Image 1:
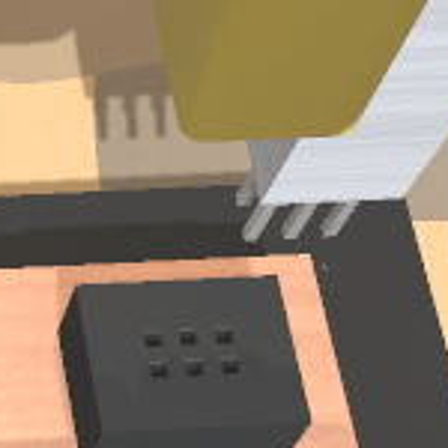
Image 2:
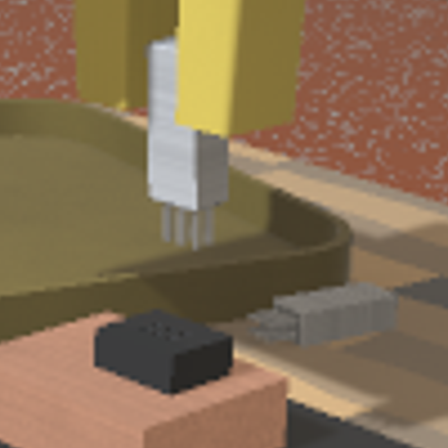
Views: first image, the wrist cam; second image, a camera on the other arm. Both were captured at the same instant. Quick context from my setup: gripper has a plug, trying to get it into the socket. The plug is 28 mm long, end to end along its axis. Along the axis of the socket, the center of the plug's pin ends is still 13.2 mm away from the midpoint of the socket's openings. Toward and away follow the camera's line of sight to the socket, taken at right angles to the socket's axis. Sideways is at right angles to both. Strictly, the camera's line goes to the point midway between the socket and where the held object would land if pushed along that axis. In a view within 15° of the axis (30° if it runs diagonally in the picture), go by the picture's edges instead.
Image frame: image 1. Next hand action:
Swing the plug's back end 2° left and 3° away from the camera, pivoting on its tip. Shift the plug 1.1 mm left and 2.6 mm towards the camera. Then slide it straight in.
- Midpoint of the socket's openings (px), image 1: [191, 351]
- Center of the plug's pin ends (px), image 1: [285, 216]
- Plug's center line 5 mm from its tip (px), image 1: [314, 169]
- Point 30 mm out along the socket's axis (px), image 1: [353, 49]
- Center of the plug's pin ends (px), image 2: [188, 242]
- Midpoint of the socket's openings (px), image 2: [164, 331]
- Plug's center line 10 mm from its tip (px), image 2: [187, 171]
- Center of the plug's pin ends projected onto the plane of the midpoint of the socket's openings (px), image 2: [184, 333]
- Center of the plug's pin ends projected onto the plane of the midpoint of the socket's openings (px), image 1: [221, 331]
